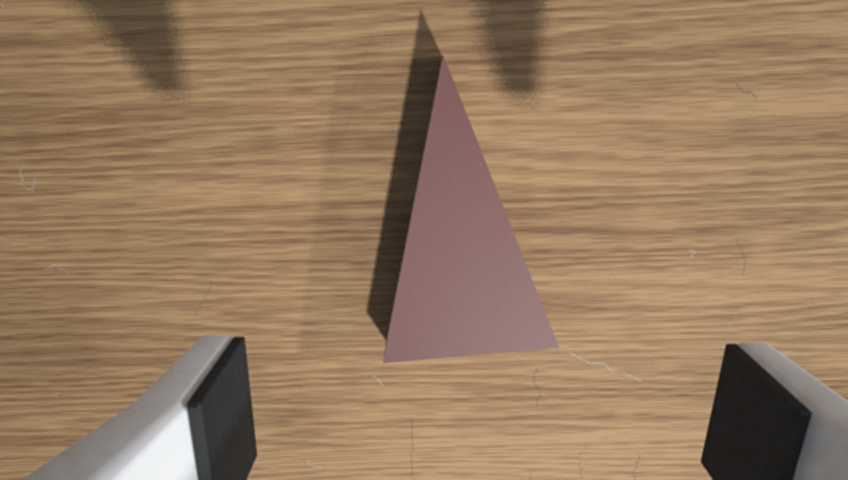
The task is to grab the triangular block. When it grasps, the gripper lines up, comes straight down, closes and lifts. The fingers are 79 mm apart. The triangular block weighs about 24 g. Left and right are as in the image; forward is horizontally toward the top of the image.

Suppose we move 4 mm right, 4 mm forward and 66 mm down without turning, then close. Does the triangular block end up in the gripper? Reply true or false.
true
